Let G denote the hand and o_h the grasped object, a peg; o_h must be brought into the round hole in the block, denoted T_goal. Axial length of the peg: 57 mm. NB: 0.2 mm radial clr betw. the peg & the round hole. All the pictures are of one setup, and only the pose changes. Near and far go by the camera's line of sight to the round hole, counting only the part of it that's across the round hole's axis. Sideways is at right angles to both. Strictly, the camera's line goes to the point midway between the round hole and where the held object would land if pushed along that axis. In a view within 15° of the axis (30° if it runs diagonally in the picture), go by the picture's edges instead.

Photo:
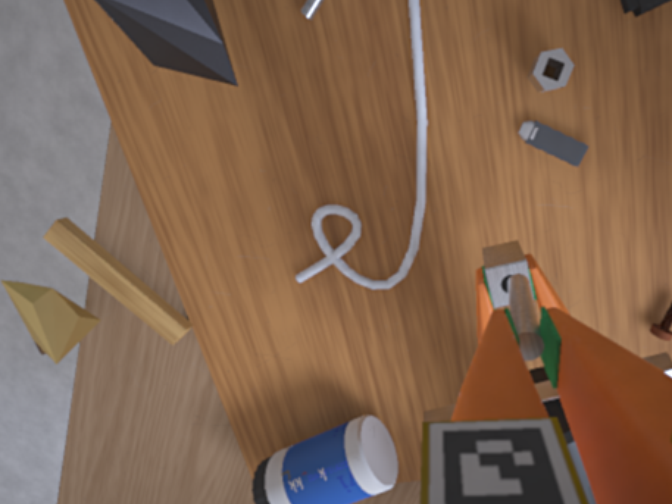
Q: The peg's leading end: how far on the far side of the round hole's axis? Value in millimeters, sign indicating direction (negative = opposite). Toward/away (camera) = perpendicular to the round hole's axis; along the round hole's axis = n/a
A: -5
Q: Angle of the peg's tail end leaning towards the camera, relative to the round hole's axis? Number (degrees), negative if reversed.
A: 5
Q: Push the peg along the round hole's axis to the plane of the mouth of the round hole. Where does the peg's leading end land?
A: (514, 270)
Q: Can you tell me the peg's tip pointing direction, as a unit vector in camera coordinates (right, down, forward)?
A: [0.12, -0.27, 0.95]
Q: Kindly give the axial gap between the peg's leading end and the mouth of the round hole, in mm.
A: 16 mm

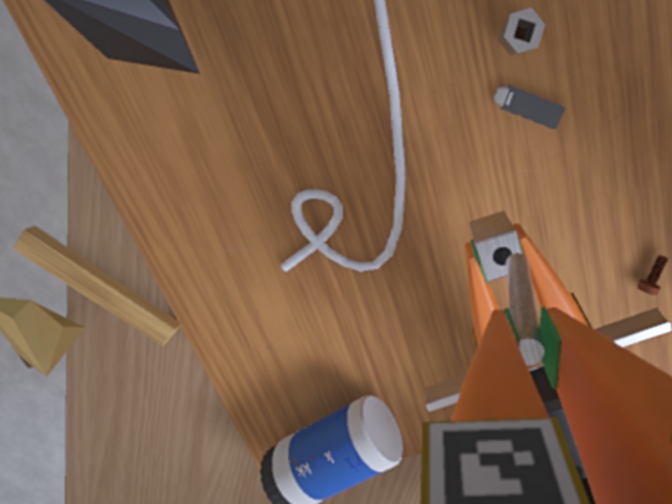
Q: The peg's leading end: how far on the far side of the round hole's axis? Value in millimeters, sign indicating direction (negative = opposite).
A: -3
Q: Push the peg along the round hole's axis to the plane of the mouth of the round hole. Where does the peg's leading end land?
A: (509, 246)
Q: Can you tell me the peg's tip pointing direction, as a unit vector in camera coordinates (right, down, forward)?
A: [0.10, -0.43, 0.90]
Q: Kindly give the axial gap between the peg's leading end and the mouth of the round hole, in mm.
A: 19 mm

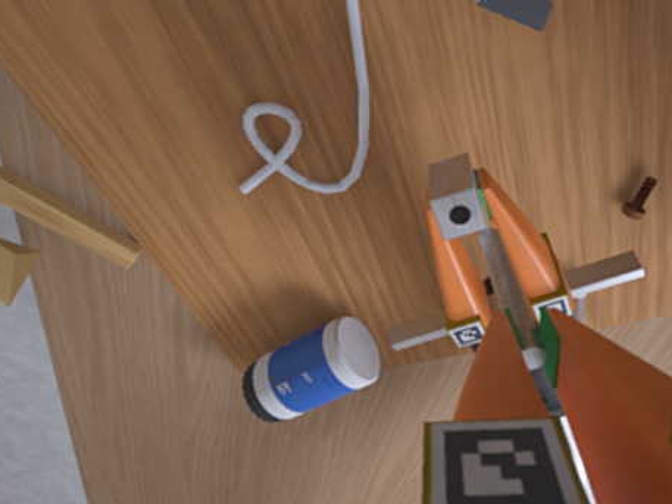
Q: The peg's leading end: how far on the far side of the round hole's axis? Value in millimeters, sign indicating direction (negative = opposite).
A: 5
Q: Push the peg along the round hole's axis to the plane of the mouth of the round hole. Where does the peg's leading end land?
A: (487, 222)
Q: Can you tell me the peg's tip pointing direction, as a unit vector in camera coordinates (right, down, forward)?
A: [-0.09, -0.61, 0.79]
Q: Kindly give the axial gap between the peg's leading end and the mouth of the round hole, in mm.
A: 10 mm

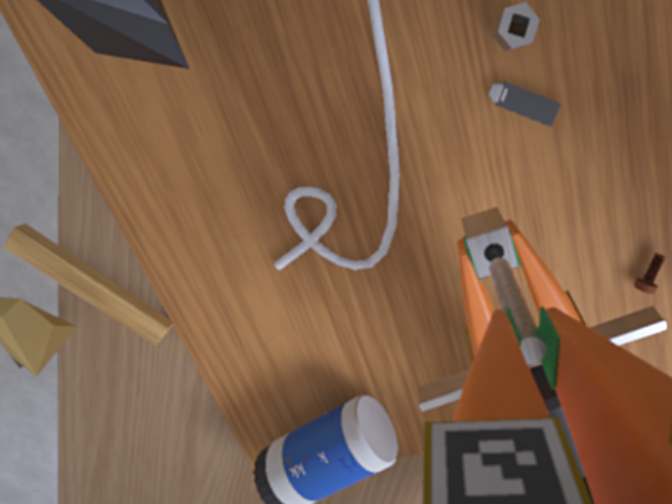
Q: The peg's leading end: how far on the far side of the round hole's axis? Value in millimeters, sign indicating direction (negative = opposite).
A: 0
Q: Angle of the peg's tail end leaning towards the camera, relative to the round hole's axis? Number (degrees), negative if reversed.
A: 0
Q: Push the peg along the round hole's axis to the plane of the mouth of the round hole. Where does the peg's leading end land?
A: (494, 252)
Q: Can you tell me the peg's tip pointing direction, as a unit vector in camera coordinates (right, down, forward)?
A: [-0.01, -0.39, 0.92]
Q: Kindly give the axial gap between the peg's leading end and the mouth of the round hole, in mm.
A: 16 mm

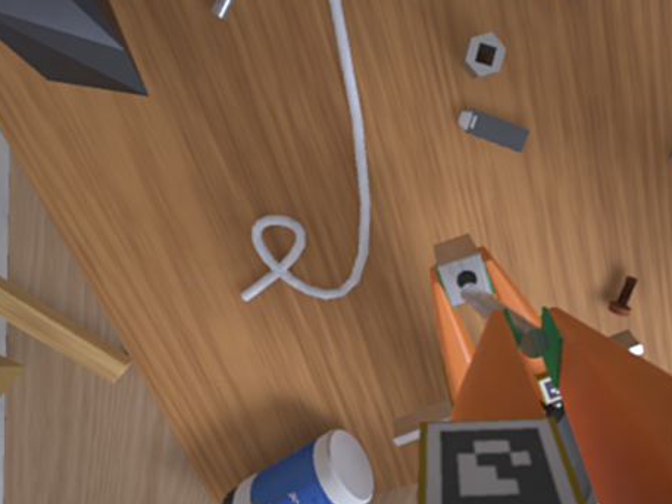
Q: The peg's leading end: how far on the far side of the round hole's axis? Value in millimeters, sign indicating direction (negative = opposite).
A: 2
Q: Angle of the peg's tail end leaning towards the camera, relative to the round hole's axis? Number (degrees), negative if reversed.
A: 5
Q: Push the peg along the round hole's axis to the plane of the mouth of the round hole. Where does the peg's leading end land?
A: (467, 284)
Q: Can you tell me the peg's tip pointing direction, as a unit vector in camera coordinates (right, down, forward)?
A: [-0.21, -0.20, 0.96]
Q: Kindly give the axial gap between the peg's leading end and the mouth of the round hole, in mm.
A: 10 mm

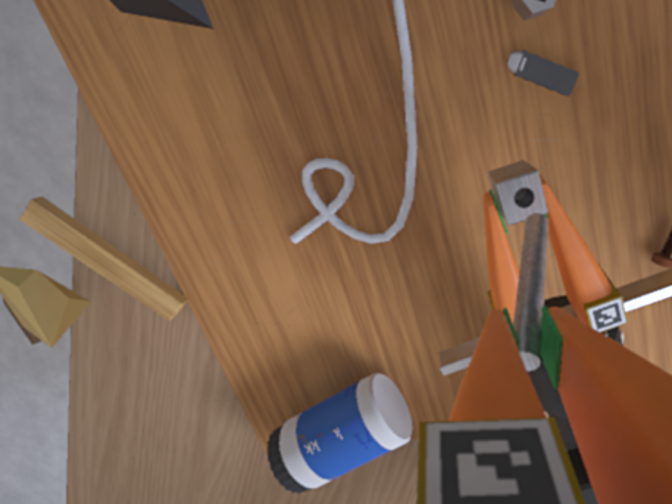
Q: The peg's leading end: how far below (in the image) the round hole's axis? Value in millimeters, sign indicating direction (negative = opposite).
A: 3
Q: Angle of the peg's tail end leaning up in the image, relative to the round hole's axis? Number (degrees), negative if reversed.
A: -23
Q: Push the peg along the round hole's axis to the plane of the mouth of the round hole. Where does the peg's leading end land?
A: (522, 204)
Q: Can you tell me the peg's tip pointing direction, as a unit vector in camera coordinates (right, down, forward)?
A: [0.20, -0.70, 0.69]
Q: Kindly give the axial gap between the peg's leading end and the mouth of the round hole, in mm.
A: 28 mm

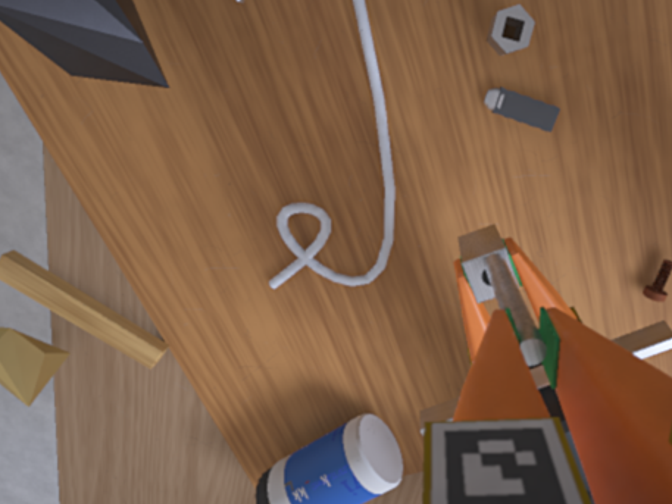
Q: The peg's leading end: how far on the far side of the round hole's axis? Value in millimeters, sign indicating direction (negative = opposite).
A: -5
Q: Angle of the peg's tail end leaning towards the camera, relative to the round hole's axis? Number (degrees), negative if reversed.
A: -3
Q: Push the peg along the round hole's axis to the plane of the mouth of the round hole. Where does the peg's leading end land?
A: (494, 261)
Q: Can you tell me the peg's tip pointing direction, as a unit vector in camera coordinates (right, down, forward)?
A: [-0.05, -0.43, 0.90]
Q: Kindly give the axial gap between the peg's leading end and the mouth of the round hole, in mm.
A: 2 mm
